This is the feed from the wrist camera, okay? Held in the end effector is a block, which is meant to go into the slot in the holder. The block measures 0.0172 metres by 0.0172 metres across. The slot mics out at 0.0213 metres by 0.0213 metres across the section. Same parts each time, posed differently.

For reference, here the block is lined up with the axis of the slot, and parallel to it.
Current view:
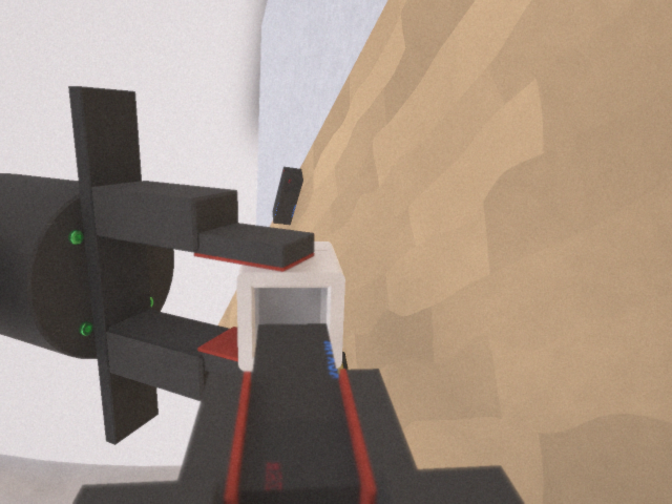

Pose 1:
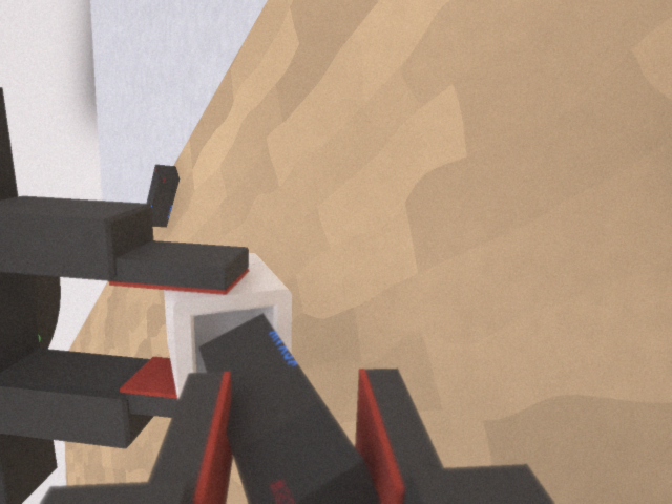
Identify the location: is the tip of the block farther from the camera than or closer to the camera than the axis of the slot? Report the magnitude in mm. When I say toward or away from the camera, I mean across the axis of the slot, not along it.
closer, 2.6 mm
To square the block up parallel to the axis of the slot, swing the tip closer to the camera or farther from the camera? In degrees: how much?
0 deg
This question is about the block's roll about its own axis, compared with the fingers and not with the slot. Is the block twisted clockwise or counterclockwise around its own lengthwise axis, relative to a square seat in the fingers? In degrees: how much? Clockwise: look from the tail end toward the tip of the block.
counterclockwise, 23 deg

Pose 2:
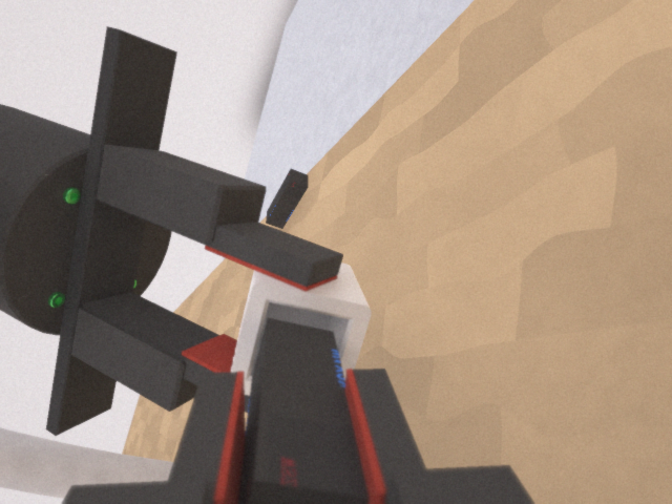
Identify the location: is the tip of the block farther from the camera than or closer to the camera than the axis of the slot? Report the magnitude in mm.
farther, 0.5 mm
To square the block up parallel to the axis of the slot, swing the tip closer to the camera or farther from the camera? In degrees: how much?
0 deg
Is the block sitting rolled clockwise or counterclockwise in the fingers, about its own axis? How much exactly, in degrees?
clockwise, 14 deg

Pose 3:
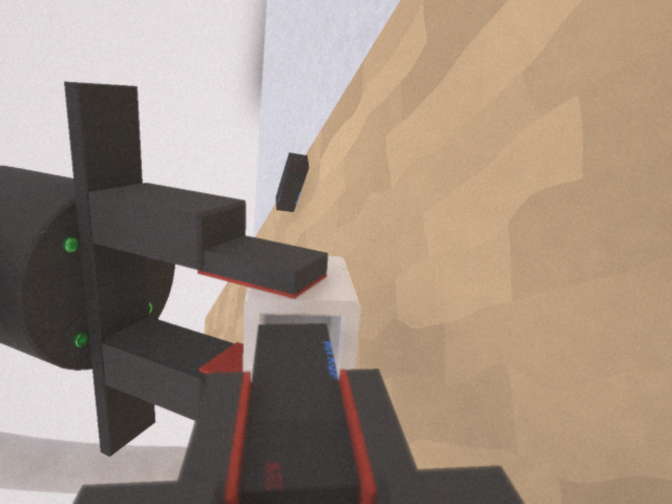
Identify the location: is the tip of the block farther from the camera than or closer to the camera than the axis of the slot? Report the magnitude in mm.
closer, 4.4 mm
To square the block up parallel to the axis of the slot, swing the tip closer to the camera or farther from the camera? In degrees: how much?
closer, 3 deg
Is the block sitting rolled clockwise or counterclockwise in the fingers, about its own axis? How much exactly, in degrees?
0 deg

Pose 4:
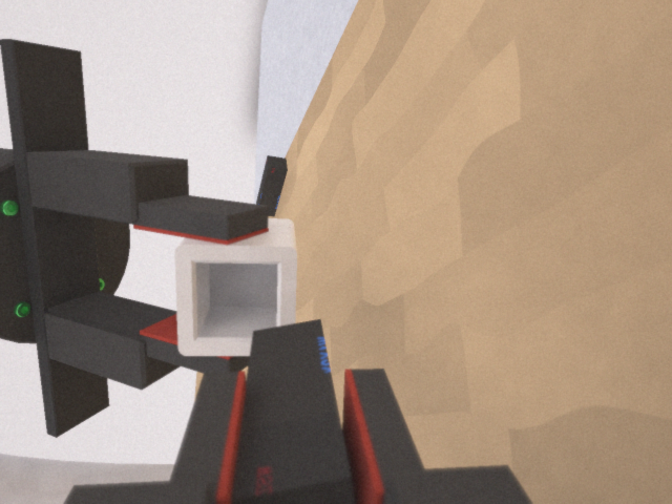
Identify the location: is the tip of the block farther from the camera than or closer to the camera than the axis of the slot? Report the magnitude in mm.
farther, 9.4 mm
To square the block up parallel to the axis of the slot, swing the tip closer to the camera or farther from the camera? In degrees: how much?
0 deg
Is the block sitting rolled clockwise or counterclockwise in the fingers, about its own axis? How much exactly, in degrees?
counterclockwise, 10 deg

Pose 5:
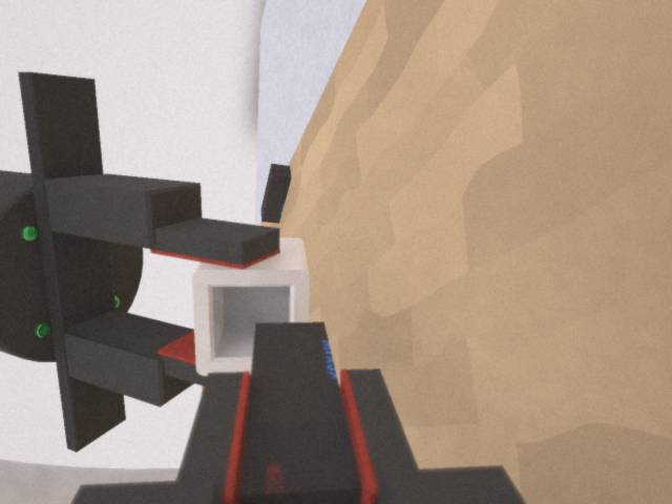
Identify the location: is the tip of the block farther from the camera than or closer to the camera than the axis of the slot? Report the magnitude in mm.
farther, 2.1 mm
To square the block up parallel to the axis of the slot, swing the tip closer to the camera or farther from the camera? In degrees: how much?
farther, 1 deg
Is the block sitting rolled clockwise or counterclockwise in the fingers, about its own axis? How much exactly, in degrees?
0 deg

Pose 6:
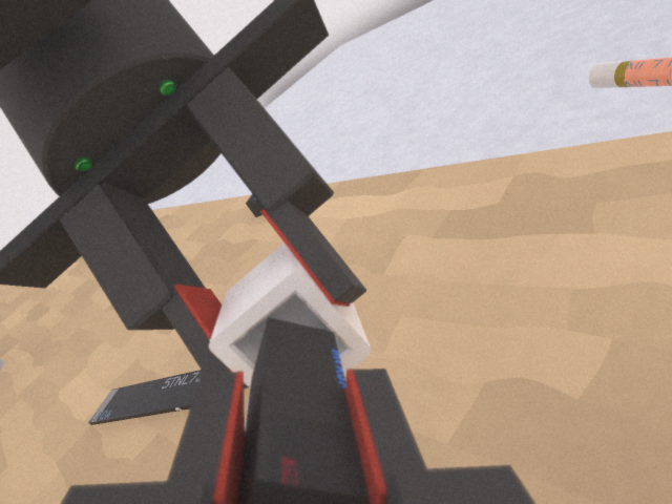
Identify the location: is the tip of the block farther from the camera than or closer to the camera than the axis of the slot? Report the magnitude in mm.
farther, 0.2 mm
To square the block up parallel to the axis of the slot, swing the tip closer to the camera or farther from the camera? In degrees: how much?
0 deg
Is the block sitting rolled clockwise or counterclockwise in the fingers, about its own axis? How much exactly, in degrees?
clockwise, 14 deg

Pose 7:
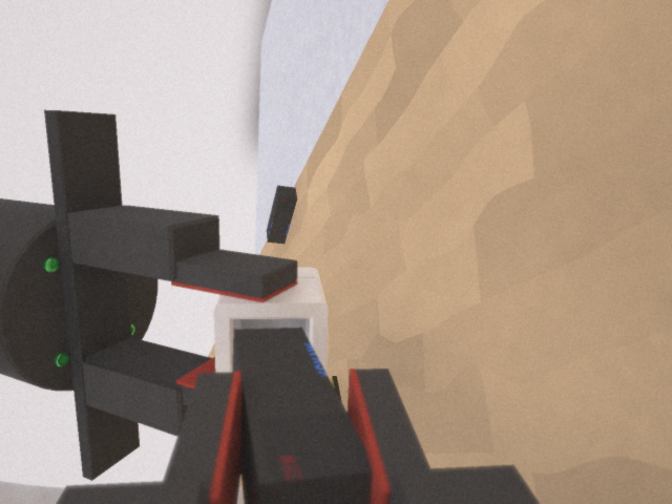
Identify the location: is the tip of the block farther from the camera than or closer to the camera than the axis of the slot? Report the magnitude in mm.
closer, 5.0 mm
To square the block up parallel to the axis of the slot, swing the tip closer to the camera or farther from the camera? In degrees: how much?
closer, 1 deg
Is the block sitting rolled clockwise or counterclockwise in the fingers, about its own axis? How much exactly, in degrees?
clockwise, 3 deg
